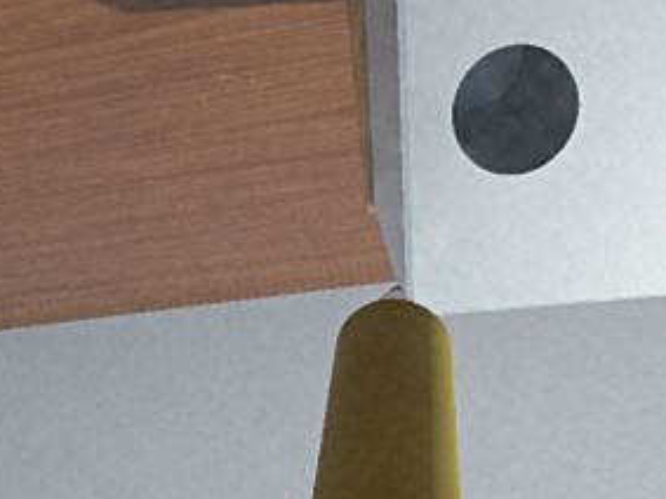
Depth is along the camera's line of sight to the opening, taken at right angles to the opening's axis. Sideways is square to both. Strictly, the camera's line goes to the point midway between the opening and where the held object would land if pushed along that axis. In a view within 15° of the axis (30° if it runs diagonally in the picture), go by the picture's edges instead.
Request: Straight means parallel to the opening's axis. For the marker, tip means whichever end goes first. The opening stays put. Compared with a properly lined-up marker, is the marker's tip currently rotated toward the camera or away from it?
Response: The tip is rotated 5° away from the camera.

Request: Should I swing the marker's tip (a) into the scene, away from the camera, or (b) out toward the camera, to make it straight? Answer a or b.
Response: b

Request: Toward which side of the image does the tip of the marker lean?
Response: Right

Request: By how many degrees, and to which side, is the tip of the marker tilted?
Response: 7° to the right

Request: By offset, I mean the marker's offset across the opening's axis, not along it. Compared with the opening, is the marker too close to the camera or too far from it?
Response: Too far

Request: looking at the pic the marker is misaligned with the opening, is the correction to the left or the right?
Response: to the right

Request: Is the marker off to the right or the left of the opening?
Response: It's off to the left.

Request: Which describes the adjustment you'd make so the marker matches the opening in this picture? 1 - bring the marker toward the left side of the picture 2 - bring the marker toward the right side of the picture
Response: 2
